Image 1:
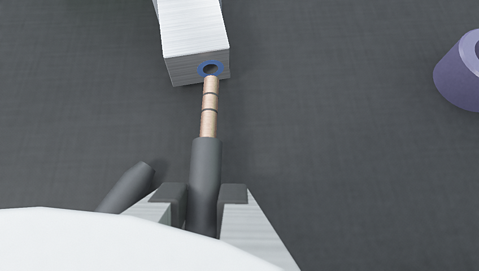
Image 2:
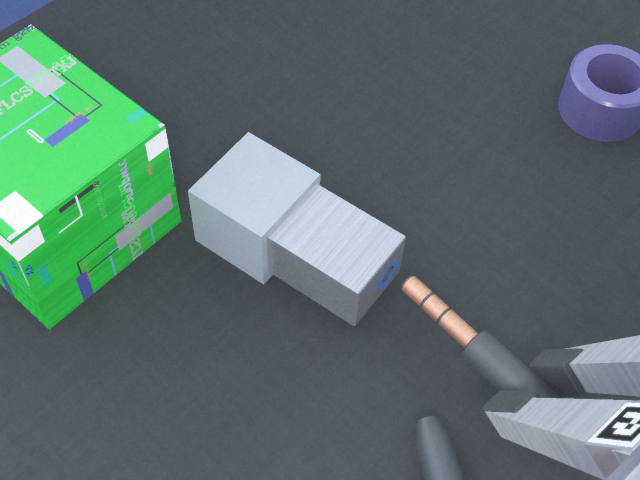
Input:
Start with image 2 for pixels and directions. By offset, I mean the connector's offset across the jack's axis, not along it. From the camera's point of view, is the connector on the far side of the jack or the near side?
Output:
The near side

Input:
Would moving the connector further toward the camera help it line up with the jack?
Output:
No

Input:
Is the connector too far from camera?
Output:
No

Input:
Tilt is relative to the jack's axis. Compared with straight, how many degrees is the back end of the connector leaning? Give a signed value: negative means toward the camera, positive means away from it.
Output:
-6°

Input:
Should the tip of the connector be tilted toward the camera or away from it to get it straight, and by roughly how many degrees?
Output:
Toward the camera, 6°

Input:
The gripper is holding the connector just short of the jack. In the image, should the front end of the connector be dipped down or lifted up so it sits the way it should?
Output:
down

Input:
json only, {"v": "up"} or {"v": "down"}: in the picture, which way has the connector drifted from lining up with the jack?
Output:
{"v": "up"}

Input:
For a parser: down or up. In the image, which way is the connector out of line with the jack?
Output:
up
